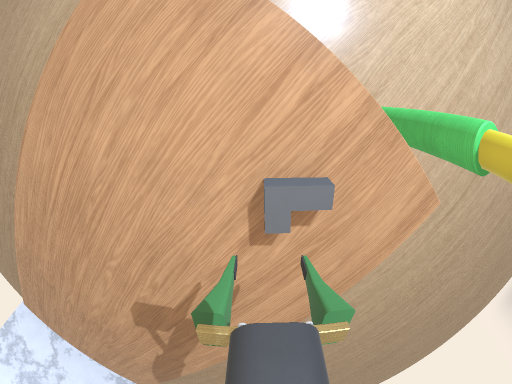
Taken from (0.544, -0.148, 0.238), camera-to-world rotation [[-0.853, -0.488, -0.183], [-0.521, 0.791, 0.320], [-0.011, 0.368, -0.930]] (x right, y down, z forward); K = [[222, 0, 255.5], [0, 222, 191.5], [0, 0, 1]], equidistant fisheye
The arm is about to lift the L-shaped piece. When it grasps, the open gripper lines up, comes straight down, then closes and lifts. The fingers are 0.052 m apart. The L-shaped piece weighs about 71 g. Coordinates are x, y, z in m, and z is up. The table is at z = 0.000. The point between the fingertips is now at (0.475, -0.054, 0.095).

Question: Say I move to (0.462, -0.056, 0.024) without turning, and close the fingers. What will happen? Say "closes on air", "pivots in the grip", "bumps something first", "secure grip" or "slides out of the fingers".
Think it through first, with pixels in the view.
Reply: Open fingertips: (254, 222) and (301, 222)
Their height above the table: 0.024 m
Way in: clear.
The fingers overlap it by 0.004 m from their tips.
Width at the pads: 0.028 m
Once gripped, the pads press on it head-on.
Weight: about 71 g
Center of mass: (292, 200), 0.028 m horizontally from the middle of where it's gripped
The pads can hold that.
Answer: secure grip
